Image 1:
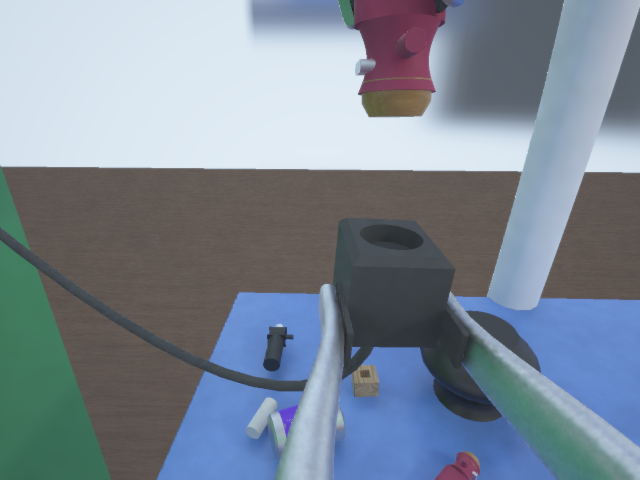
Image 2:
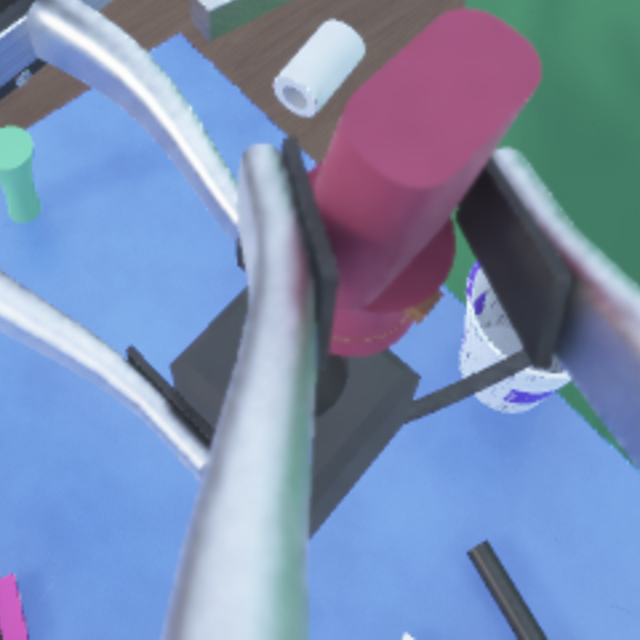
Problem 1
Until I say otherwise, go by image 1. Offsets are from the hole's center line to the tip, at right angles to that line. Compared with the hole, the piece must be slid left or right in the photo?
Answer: Right

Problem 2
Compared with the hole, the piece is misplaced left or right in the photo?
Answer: Left

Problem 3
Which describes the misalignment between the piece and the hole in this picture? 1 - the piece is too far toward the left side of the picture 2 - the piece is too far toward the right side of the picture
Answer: 1

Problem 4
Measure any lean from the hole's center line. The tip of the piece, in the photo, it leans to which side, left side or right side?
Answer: right

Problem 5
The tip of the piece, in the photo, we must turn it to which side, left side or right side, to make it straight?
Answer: left

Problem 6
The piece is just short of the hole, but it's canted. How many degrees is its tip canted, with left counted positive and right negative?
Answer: -6°

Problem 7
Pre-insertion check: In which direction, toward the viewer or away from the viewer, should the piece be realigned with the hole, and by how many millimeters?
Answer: Toward the viewer, 5 mm

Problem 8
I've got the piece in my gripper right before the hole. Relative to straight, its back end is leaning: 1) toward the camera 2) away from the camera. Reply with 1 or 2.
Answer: 2

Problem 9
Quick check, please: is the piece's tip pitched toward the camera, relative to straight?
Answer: Yes
